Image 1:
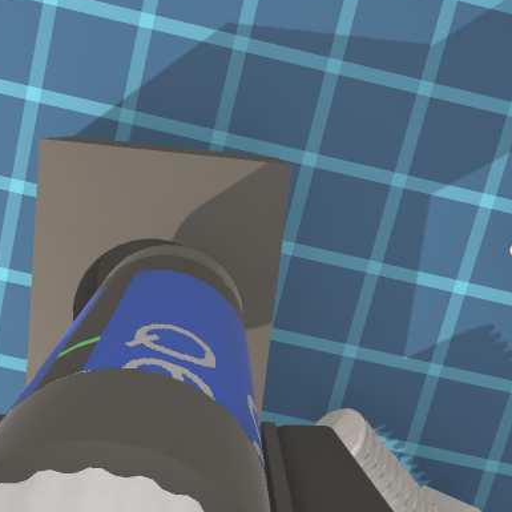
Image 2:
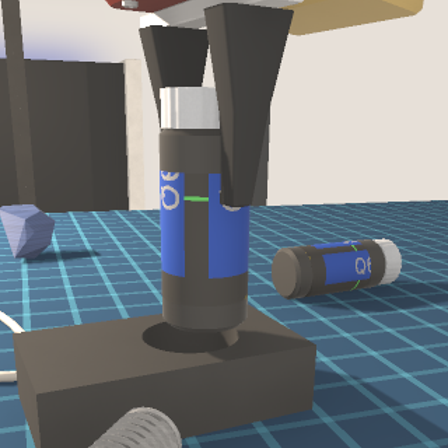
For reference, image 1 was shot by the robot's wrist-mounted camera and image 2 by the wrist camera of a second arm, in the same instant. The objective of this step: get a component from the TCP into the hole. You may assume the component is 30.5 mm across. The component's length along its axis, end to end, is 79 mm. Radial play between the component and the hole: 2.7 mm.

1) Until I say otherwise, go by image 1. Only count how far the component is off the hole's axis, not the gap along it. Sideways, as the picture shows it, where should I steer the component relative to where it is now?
Further left
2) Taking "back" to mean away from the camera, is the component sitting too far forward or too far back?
too far forward
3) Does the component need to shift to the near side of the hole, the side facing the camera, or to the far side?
far
